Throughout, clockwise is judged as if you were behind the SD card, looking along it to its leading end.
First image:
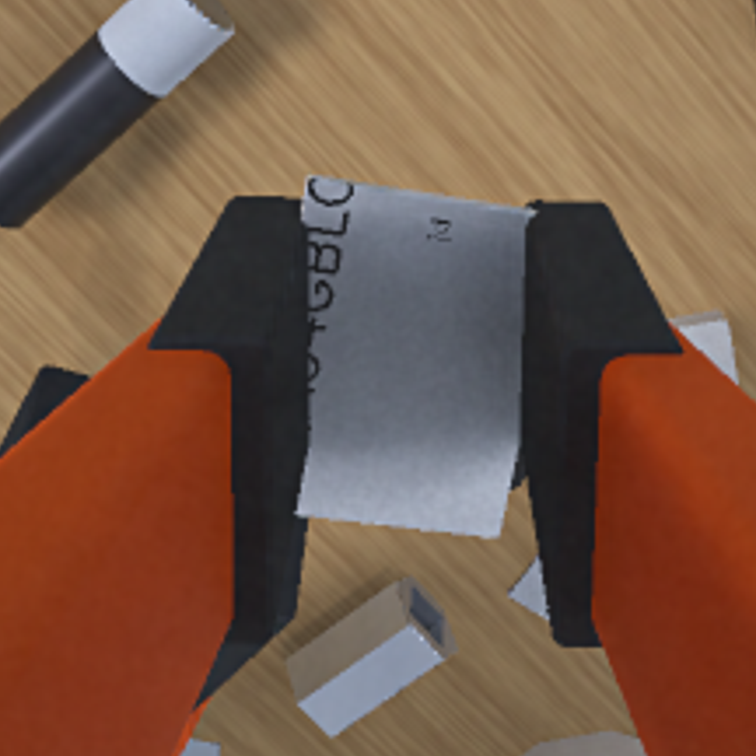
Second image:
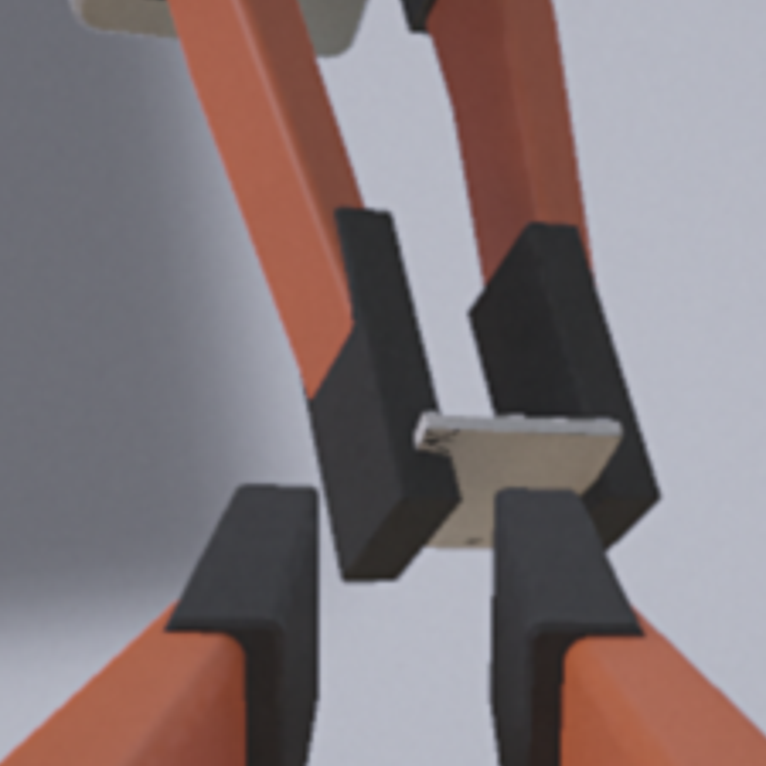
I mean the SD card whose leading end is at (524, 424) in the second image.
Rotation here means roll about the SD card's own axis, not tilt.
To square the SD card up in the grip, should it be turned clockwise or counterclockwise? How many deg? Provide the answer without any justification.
8° clockwise

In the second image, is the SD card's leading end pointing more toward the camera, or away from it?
toward

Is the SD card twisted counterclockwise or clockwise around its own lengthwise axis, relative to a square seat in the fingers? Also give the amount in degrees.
8° counterclockwise

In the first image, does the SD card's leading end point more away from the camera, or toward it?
away
